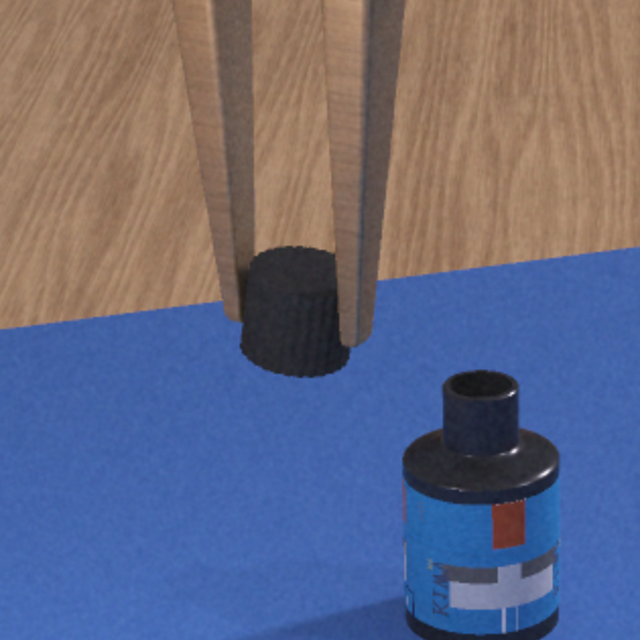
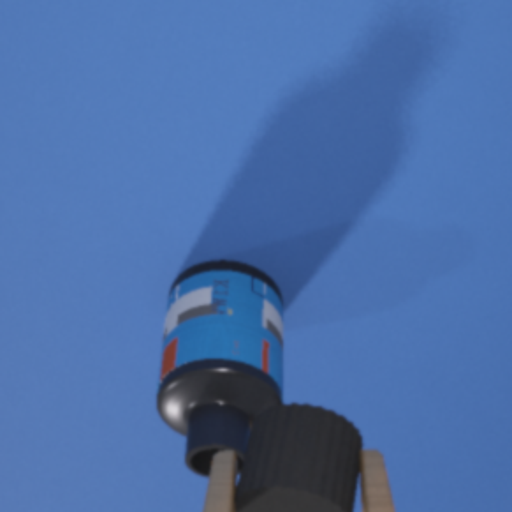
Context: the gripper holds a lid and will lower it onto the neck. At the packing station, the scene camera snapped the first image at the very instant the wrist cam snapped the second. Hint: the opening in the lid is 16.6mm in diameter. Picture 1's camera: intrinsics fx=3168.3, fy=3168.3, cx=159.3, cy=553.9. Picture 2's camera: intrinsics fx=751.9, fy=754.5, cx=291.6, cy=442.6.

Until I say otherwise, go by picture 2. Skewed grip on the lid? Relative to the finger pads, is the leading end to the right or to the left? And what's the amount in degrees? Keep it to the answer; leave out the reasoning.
10° right
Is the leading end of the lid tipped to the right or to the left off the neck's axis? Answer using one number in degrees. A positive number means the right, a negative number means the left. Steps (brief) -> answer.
Leading end at (307, 436)
10 mm back along its center line: (298, 483)
If it were straight, that would be at (308, 483)
The difference has a component of 9.7 px to the left
At about 5.6 px/mm, that's 9.7 / 5.6 = 1.7 mm
Its tail end leans asin(1.7 / 10) = 10° that way, so its leading end points to the right
Answer: 10
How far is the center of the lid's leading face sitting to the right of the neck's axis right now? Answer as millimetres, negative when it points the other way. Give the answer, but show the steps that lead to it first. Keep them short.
Leading end at (307, 436), neck at (216, 463)
Gap along the axis ≈ 15.7 mm
Pushed straight on, it lands at (305, 370)
Its miss has a component of 86.2 px to the right
Scale that way ≈ 4.64 px/mm
Offset = 86.2 / 4.64 = 18.6 mm
Answer: 18.6
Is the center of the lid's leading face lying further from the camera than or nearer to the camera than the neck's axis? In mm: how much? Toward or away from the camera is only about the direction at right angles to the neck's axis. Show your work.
Picture 2: leading end at (307, 436), neck at (216, 463)
Picture 1: leading end at (294, 350), neck at (480, 384)
Let g be the gap along the axis, d the offset away from picture 2's camera, and s the offset to the right in picture 2
s ≈ 18.6 mm
In picture 2 it looks -5.8 mm out along the axis: 0.85 g + 0.53 d - 0.03 s = -5.8
In picture 1 it looks -35.1 mm across the axis (right is positive): 0.56 d - 0.83 s = -35.1
Solving: g = 15.7 mm, d = -35.1 mm
Answer: 35.1 mm nearer
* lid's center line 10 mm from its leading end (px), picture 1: (300, 304)
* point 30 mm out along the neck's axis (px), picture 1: (479, 241)
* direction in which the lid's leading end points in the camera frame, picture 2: [0.17, -0.83, 0.53]
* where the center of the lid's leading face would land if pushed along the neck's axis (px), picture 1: (297, 426)
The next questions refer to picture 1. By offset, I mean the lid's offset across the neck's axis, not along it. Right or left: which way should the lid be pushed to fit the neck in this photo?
It should be pushed to the right.
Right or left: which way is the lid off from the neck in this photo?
It's off to the left.
